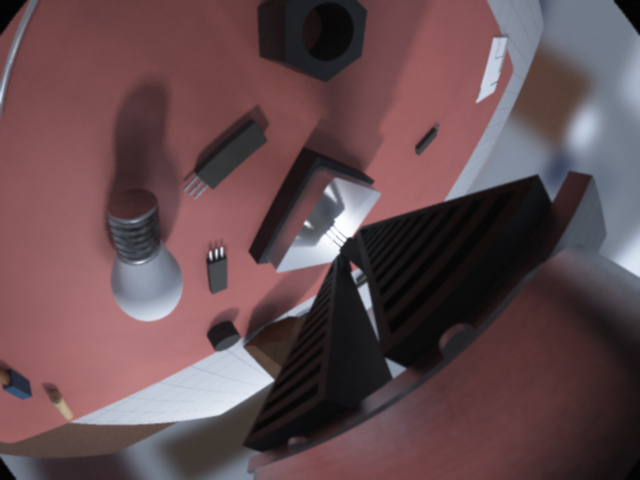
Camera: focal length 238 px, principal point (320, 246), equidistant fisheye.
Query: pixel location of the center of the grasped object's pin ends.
(336, 236)

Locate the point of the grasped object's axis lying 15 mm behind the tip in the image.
(358, 255)

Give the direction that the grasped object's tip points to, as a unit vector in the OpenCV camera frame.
[-0.67, -0.60, 0.44]

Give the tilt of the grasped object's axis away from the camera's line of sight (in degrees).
65°

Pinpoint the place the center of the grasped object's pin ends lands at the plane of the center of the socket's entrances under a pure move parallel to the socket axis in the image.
(335, 235)

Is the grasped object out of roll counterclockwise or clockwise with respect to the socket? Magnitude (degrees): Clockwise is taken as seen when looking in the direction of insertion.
Hard to tell from this view: somewhere between 31° clockwise and 7° counterclockwise. I'd look again from closer, or from another side.

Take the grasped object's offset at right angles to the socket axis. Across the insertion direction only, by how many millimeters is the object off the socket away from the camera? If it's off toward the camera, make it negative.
-2.2 mm

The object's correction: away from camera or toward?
Away from the camera.

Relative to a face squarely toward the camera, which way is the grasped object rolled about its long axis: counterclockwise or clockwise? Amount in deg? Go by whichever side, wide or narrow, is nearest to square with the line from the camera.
Hard to tell from this view: probably between 9° clockwise and 29° counterclockwise. A closer look or another angle would help.

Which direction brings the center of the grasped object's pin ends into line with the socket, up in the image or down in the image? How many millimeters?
down, 1.6 mm

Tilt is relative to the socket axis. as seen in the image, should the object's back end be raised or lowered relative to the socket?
it should be lowered.

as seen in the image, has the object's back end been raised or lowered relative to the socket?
it's been raised.
